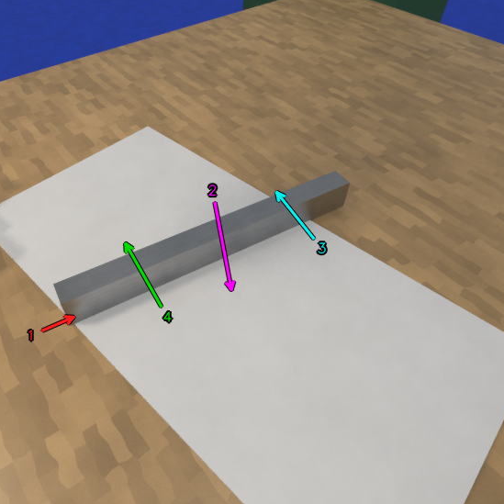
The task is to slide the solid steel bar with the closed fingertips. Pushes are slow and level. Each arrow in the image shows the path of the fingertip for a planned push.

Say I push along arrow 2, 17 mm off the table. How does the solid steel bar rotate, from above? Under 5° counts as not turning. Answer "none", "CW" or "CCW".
CW
